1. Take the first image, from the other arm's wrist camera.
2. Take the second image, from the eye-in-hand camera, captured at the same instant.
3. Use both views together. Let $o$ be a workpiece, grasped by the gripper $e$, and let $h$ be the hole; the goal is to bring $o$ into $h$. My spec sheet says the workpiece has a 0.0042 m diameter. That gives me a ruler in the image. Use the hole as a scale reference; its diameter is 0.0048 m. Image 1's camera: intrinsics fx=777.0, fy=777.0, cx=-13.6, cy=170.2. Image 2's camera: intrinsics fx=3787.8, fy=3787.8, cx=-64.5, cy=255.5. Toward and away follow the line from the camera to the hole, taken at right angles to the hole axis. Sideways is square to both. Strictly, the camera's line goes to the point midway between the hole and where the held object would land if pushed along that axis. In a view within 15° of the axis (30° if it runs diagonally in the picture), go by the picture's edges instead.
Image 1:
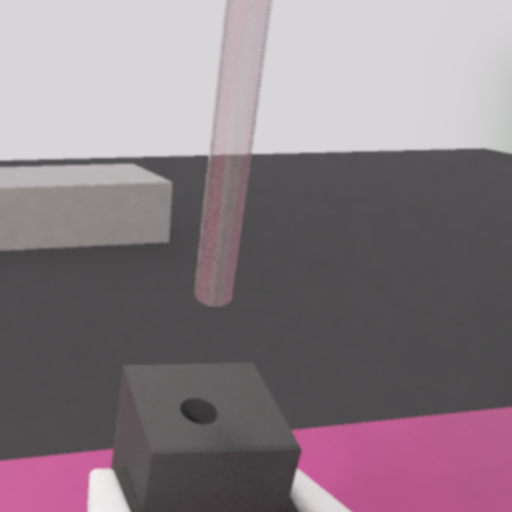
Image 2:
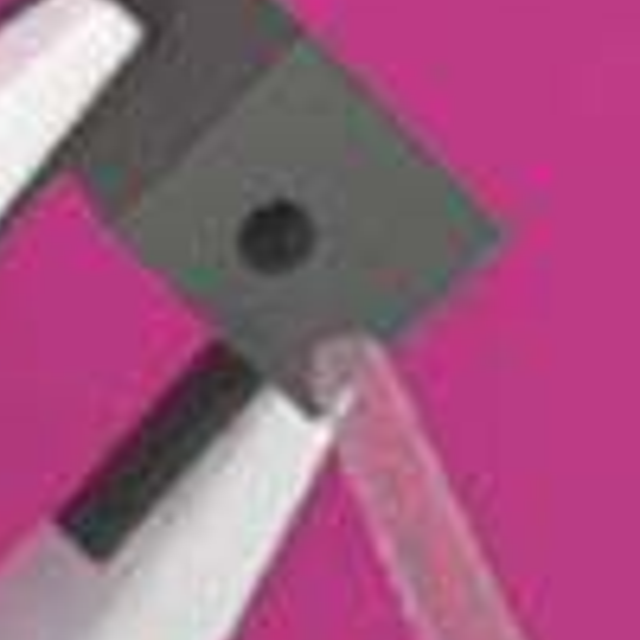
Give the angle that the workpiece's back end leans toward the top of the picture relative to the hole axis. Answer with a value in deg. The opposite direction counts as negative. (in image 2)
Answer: -1

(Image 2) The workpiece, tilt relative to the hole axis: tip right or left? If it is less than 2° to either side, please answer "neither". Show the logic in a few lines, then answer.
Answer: Tip at (348, 370)
20 mm back along its center line: (425, 542)
If it were straight, that would be at (478, 535)
The difference has a component of 52.2 px left
At about 19.78 px/mm, that's 52.2 / 19.78 = 2.6 mm
Its back end leans asin(2.6 / 20) = 7° that way, so its tip points right
Answer: right
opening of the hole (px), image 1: (198, 411)
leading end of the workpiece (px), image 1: (213, 294)
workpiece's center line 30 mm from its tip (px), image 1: (242, 55)
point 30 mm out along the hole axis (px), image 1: (235, 205)
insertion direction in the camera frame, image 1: [-0.02, 0.90, 0.43]
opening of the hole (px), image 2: (276, 238)
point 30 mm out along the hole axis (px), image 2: (453, 455)
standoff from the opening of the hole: 18.9 mm
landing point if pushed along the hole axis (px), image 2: (244, 239)
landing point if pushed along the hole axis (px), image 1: (191, 418)

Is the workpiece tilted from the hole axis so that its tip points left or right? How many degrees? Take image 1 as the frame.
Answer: right, 2°

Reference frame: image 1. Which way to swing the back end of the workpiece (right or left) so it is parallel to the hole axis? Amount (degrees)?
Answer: right, 2°
